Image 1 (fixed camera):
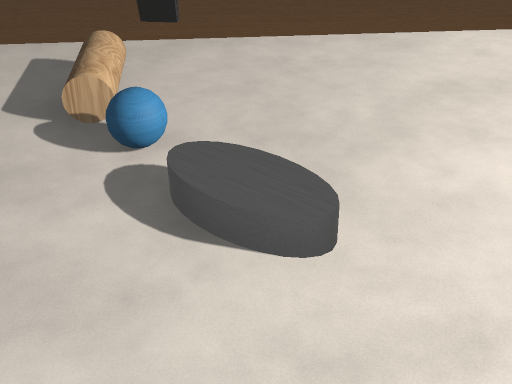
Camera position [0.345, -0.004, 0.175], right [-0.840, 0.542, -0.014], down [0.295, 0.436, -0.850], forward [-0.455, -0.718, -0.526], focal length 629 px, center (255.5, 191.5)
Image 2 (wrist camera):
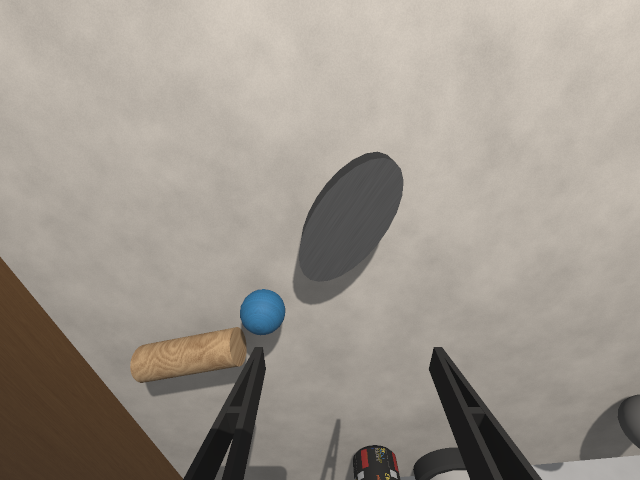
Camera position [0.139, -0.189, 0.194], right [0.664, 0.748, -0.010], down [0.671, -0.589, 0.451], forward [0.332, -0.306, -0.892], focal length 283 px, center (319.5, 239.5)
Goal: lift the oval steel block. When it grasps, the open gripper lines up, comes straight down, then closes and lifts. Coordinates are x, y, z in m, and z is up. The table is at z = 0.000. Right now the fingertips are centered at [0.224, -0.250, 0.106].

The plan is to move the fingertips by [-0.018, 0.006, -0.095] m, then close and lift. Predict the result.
A finger hits the oval steel block on the way in.

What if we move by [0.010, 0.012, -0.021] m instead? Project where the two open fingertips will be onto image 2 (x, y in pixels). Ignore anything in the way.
[302, 323] and [448, 323]

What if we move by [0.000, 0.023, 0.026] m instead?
[297, 389] and [517, 389]
